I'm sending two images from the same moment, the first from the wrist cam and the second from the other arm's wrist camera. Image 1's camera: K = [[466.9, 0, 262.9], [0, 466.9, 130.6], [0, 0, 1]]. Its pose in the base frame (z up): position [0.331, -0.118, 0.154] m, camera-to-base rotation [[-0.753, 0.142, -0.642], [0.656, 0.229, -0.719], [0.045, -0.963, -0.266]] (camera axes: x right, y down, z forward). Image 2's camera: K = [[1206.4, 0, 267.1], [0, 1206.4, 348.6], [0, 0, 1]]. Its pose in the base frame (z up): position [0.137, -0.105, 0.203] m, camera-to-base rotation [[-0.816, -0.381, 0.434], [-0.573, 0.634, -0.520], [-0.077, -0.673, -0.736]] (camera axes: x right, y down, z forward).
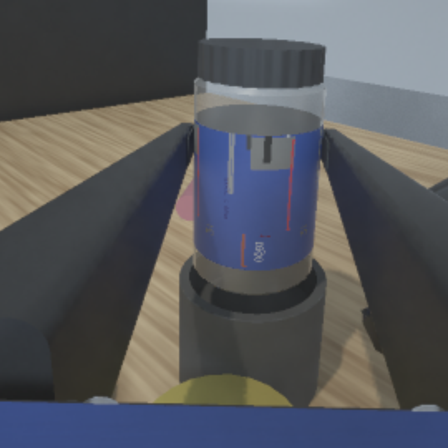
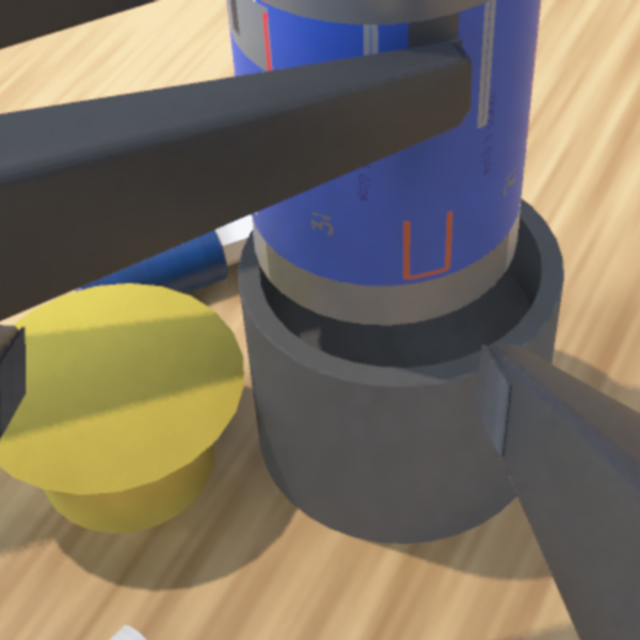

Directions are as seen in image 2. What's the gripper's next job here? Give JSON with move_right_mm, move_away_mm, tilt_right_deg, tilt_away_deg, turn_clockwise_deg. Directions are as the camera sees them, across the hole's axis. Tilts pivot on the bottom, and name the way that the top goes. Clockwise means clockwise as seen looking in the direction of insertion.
{"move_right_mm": 2.7, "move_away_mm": 0.4, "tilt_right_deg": 0, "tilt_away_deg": 0, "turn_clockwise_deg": 0}
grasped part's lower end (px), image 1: [252, 262]
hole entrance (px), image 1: [253, 273]
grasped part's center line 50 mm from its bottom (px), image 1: [257, 142]
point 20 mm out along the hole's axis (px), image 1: [255, 228]
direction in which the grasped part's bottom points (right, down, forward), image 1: [-0.04, 0.96, 0.27]
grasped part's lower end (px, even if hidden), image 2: [384, 238]
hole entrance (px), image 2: [398, 262]
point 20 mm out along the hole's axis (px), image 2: [399, 178]
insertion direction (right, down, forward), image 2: [0.08, 0.67, 0.74]
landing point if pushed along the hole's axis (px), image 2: [384, 264]
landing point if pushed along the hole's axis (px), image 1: [252, 276]
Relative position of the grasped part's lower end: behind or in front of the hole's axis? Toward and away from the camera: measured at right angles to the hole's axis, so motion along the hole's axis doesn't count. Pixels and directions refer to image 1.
in front
